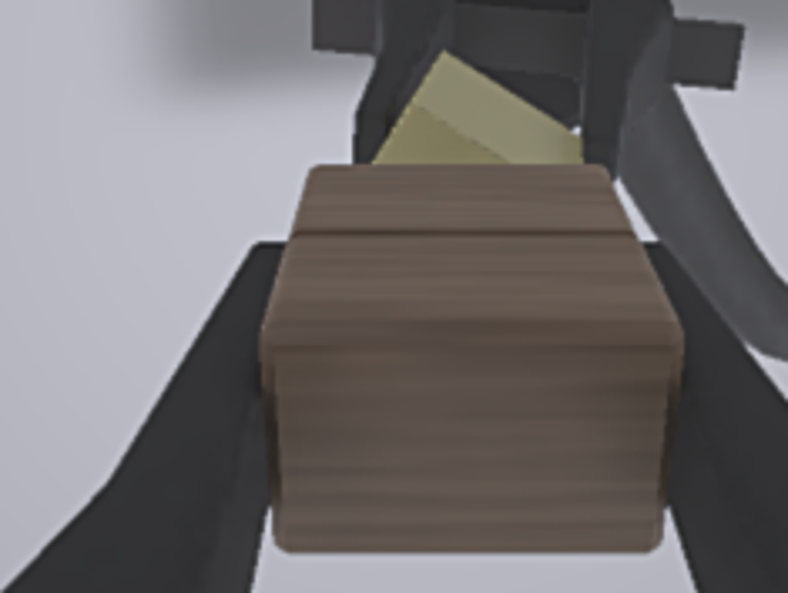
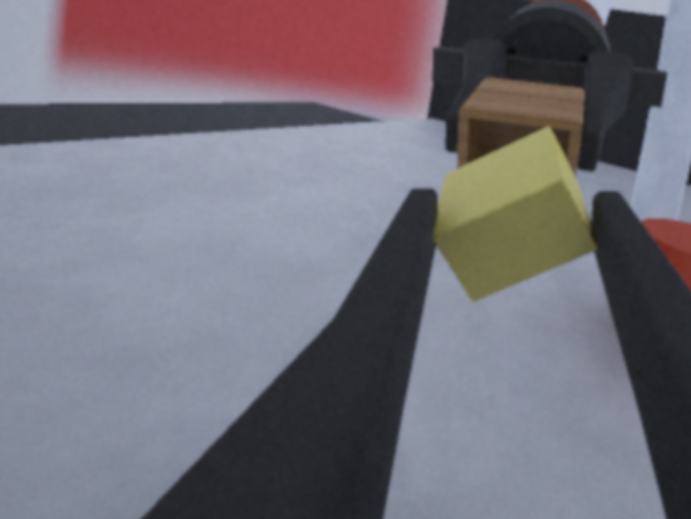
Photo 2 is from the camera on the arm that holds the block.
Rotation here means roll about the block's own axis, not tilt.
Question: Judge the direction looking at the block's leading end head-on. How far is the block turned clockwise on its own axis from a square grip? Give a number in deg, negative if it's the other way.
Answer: 28

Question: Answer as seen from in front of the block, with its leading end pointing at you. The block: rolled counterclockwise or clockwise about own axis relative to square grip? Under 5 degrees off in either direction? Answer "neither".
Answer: clockwise

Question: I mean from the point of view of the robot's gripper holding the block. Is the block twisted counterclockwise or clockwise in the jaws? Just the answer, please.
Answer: counterclockwise

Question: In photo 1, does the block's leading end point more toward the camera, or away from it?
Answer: toward

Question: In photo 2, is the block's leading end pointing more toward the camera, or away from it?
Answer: away
